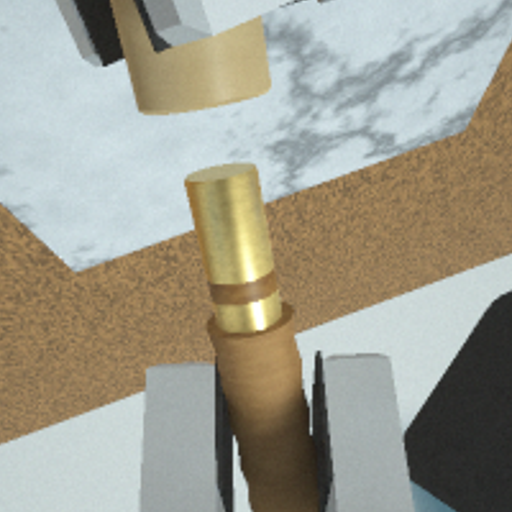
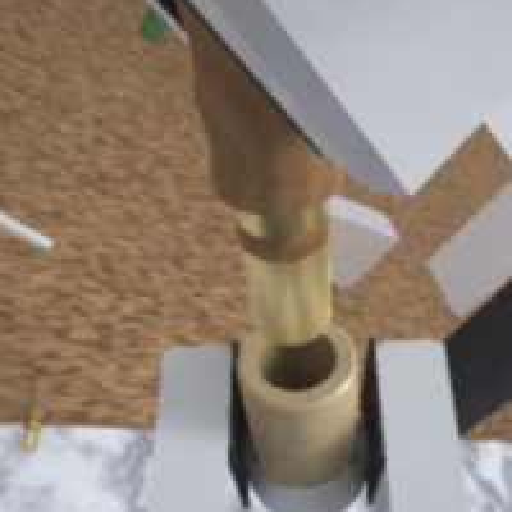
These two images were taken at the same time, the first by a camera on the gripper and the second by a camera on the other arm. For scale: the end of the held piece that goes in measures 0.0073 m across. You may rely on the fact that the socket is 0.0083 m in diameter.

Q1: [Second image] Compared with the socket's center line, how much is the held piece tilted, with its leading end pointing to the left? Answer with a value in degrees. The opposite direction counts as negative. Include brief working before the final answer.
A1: Leading end at (292, 317)
20 mm back along its center line: (272, 119)
If it were straight, that would be at (272, 118)
The difference has a component of 0.4 px to the right
At about 14.68 px/mm, that's 0.4 / 14.68 = 0.0 mm
Its rear end leans asin(0.0 / 20) = 0° that way
Answer: 0
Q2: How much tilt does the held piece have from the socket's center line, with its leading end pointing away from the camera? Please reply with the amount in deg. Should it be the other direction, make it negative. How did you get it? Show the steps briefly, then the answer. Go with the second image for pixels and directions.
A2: If it were straight, the held piece would be seen about 43° from end-on
It's seen about 42° from end-on
Its rear end leans 43 - 42 = 1° nearer to the camera, so its leading end points further from the camera
Answer: 1
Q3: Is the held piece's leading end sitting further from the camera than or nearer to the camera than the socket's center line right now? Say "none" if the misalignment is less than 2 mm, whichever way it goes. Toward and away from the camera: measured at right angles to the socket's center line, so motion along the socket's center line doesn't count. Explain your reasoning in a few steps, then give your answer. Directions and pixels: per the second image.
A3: The second image: leading end at (292, 317), socket at (296, 358)
The first image: leading end at (220, 171), socket at (205, 102)
Let g be the gap along the axis, d the offset away from the second image's camera, and s the offset to the right in the second image
s ≈ 0.0 mm
In the second image it looks 3.9 mm out along the axis: 0.63 g + 0.78 d = 3.9
In the first image it looks 6.2 mm out along the axis: 1.0 g + 0.03 d + 0.08 s = 6.2
Solving: g = 6.2 mm, d = 0.0 mm
Answer: none
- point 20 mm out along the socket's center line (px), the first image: (245, 302)
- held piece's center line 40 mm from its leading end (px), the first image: (284, 487)
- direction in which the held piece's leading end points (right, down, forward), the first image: [-0.16, -0.85, -0.51]
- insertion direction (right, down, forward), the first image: [-0.15, -0.85, -0.51]
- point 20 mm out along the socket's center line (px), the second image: (280, 194)
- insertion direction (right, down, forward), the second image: [0.05, 0.62, 0.78]
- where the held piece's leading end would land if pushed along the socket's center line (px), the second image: (296, 358)
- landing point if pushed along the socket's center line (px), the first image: (206, 102)
